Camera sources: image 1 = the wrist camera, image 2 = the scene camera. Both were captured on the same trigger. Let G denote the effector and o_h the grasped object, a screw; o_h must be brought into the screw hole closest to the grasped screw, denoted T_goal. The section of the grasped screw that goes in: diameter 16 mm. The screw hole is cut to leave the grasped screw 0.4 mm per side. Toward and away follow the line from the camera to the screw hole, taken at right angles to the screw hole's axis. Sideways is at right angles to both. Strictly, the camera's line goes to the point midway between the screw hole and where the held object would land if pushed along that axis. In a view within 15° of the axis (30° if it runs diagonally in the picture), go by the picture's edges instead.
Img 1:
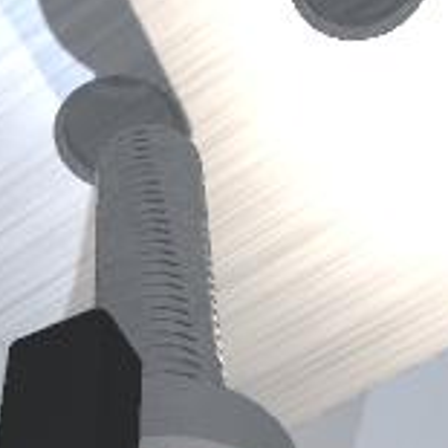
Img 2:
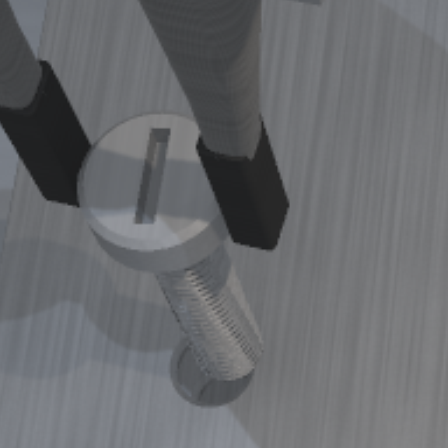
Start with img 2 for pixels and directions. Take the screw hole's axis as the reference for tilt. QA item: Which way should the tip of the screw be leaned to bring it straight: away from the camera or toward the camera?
The tip should be leaned 5° away from the camera.
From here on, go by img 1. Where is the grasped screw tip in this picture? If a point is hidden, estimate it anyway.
(149, 169)
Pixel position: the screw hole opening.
(119, 135)
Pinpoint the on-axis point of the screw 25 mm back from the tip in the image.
(153, 257)
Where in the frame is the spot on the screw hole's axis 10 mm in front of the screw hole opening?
(116, 171)
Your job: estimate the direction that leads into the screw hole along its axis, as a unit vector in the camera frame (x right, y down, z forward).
[0.03, -0.68, 0.73]
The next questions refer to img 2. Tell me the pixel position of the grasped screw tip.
(229, 350)
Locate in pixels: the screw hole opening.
(211, 366)
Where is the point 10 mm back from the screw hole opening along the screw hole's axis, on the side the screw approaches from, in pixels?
(204, 352)
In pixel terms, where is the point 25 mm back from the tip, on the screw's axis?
(209, 304)
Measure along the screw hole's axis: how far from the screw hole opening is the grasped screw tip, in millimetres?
5.7 mm
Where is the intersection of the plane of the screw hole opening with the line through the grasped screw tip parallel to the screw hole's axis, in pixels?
(233, 358)
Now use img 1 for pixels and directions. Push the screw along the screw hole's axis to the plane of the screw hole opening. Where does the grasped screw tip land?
(150, 149)
